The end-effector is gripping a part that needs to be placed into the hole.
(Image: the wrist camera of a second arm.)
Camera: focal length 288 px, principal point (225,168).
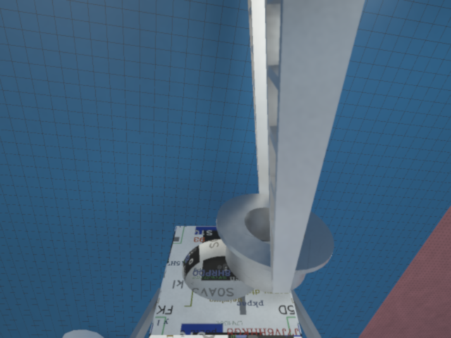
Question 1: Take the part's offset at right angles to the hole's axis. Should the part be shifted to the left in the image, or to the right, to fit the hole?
It should be shifted to the left.
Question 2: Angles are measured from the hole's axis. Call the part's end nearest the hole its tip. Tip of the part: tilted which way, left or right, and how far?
8.6° to the left
